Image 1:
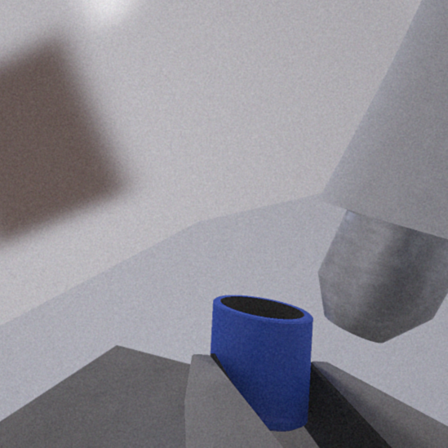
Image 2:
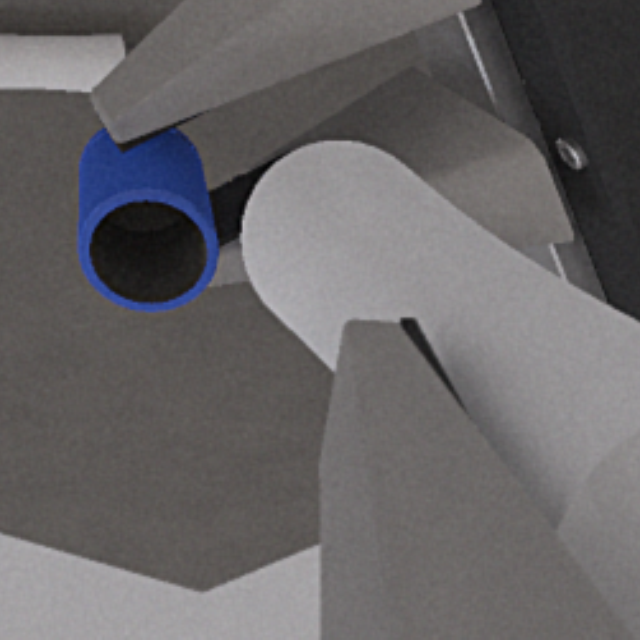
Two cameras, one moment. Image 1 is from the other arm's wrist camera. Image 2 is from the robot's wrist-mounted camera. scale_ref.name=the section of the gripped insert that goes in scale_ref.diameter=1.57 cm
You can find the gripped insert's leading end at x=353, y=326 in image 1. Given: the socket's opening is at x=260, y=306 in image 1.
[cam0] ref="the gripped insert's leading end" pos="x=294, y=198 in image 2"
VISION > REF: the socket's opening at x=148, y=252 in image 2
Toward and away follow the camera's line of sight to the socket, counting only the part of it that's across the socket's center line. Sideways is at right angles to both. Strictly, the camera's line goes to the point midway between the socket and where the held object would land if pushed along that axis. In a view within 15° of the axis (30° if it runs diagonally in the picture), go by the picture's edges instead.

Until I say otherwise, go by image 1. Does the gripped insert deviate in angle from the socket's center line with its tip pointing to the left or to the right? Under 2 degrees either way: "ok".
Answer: Left
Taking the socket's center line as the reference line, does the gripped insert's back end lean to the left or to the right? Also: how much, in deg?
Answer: 17.0 degrees right
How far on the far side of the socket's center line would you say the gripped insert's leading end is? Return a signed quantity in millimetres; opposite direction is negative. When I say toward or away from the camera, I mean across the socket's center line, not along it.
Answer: -18
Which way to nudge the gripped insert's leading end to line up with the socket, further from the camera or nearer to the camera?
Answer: Further
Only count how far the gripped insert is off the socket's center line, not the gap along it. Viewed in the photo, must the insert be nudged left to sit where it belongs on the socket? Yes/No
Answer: Yes
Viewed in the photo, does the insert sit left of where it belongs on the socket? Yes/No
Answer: No
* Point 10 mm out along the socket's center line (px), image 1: x=262, y=265
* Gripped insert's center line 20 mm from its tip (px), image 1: x=406, y=222
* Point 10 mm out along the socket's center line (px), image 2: x=151, y=293
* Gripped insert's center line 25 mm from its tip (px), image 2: x=355, y=253
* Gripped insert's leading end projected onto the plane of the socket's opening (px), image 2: x=289, y=184
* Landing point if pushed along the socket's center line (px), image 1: x=351, y=348
